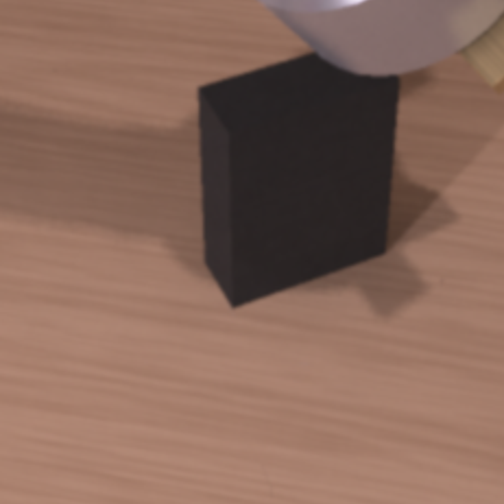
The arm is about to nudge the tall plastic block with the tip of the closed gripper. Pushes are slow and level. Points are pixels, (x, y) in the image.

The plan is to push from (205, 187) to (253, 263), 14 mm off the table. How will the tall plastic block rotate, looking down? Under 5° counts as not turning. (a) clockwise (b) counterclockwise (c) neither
b
